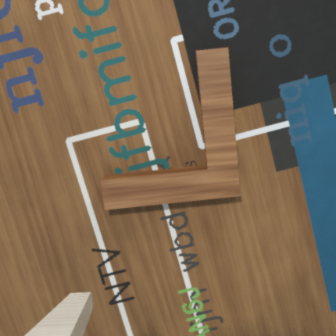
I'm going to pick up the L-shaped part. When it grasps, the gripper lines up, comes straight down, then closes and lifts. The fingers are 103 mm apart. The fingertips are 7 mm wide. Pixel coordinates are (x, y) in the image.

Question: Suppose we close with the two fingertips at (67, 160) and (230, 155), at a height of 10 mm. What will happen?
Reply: A finger hits the L-shaped part on the way in.
